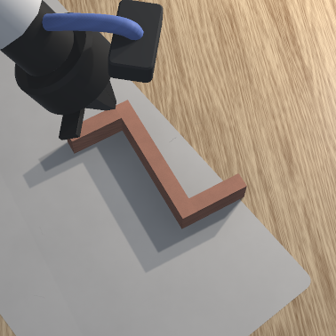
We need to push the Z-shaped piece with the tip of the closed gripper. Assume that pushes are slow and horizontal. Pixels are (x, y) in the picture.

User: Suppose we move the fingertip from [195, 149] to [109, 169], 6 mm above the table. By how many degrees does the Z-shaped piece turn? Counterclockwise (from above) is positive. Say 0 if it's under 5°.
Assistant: 15
